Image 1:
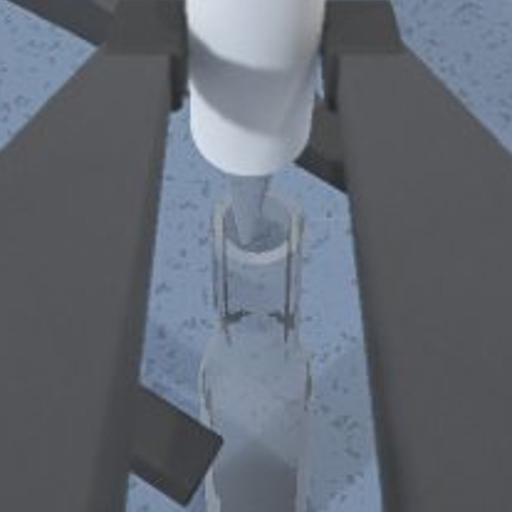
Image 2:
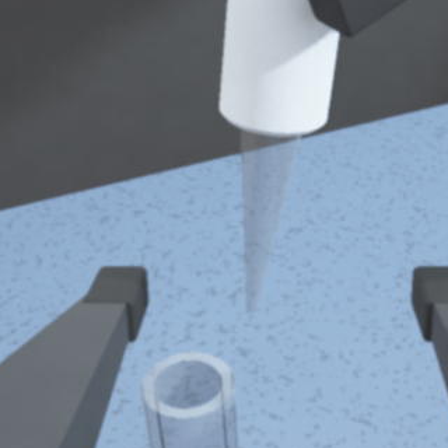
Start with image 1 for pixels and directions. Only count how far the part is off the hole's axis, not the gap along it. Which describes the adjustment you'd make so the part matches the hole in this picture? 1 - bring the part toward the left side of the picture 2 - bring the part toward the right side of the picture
2
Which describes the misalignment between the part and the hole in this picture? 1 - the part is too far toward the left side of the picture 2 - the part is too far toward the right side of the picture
1
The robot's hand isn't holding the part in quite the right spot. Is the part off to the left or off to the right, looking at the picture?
It's off to the left.
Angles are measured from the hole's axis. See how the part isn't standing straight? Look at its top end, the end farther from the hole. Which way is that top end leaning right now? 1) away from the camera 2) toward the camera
2
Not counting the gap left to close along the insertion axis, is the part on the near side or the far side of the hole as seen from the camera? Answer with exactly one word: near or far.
near
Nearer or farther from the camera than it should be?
nearer
